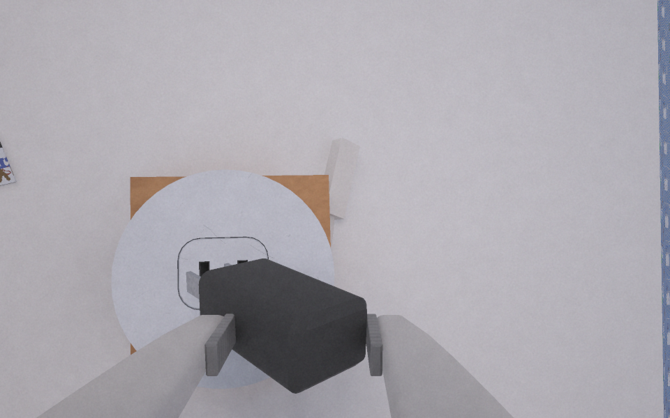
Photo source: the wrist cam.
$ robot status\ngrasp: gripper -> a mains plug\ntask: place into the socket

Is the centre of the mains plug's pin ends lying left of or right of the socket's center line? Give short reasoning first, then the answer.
Leading end at x=207, y=276, socket at x=223, y=273
Gap along the axis ≈ 11.4 mm
Pushed straight in, it lands at x=213, y=274
Its miss has a component of 10.6 px left
Scale that way ≈ 3.02 px/mm
Offset = 10.6 / 3.02 = 3.5 mm
Answer: left

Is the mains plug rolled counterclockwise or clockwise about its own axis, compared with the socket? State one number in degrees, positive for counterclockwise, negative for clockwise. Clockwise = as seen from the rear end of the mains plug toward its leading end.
4

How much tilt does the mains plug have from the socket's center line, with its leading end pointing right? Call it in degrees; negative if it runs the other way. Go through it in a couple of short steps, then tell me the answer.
Leading end at x=207, y=276
50 mm back along its center line: x=308, y=331
If it were straight, that would be at x=167, y=293
The difference has a component of 136.6 px right
At about 4.6 px/mm, that's 136.6 / 4.6 = 29.7 mm
Its rear end leans asin(29.7 / 50) = 36° that way, so its leading end points left
Answer: -36

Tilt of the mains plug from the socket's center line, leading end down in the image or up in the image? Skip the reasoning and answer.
up

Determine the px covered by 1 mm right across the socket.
3.0

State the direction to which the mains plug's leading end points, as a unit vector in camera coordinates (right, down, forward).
[-0.68, -0.17, 0.71]

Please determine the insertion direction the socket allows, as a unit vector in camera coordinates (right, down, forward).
[-0.12, 0.06, 0.99]

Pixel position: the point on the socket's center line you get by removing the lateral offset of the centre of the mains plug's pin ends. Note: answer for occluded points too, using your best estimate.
x=219, y=275

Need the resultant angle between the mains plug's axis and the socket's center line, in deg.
39 degrees
